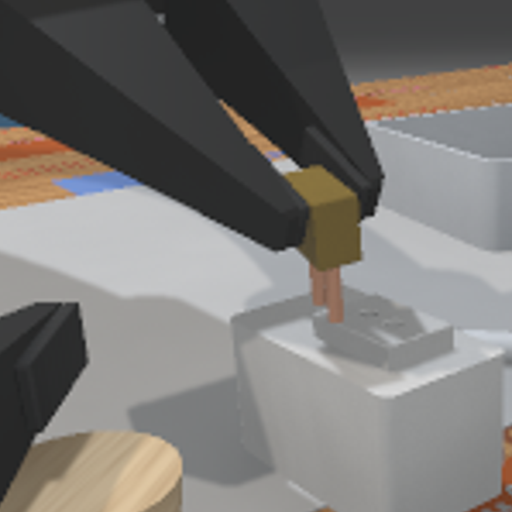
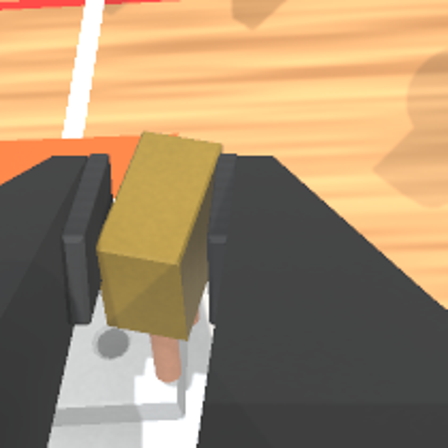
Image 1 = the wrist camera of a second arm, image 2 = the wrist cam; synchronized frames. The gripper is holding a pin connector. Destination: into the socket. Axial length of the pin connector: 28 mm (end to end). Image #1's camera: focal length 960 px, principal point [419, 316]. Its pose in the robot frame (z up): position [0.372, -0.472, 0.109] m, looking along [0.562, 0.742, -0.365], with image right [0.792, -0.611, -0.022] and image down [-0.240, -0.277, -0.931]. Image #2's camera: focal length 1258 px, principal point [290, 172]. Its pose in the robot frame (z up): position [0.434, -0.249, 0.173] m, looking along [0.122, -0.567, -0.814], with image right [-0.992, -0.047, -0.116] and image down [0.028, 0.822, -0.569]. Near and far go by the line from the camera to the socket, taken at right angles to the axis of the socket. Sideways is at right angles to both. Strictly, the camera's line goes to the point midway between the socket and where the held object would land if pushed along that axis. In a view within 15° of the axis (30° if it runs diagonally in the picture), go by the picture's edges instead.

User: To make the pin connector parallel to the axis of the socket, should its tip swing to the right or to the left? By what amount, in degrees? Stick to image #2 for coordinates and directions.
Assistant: right, 9 degrees

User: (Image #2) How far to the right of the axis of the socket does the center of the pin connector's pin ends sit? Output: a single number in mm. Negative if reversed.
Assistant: 5.5

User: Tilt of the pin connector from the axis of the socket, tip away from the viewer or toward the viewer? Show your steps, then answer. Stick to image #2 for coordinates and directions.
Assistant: Tip at [177, 343]
20 mm back along its center line: [165, 239]
If it were straight, that would be at [142, 258]
The difference has a component of 9.8 px away from the viewer
At about 7.69 px/mm, that's 9.8 / 7.69 = 1.3 mm
Its tail end leans asin(1.3 / 20) = 4° that way, so its tip points toward the viewer
So: toward

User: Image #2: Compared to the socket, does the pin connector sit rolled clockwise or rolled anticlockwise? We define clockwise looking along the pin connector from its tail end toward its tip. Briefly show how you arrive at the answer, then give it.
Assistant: Across its tip, its midline runs from [166, 341] to [189, 346]
Matched to the socket, that would run from [165, 343] to [190, 343]
So it's rolled about 13° clockwise
So: clockwise

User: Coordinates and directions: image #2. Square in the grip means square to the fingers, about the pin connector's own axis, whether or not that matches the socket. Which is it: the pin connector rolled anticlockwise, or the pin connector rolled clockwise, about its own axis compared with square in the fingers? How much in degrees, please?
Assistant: clockwise, 13 degrees

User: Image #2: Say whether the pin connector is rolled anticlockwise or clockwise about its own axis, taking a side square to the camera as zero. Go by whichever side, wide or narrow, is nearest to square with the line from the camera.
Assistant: clockwise

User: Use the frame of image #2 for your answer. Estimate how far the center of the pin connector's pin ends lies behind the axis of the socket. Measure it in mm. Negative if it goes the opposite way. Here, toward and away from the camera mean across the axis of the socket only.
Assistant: -9.1

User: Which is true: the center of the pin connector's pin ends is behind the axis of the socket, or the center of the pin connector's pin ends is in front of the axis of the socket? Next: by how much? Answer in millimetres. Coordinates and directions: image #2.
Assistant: in front, 9.1 mm
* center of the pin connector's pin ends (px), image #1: [328, 310]
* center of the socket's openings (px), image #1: [381, 317]
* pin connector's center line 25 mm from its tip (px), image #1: [317, 196]
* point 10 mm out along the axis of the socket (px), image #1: [379, 271]
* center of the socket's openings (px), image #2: [114, 312]
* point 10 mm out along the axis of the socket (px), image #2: [95, 272]
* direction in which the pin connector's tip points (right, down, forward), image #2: [0.00, 0.67, 0.74]
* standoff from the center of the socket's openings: 2.3 mm
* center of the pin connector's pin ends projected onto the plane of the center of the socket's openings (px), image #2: [181, 352]
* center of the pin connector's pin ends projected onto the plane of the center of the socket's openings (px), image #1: [328, 321]

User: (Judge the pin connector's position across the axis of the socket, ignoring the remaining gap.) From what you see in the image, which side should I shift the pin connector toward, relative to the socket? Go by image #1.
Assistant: The right

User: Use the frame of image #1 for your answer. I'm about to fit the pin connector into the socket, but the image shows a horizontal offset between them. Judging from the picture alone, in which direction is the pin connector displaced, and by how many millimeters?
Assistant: Left, 10.7 mm.
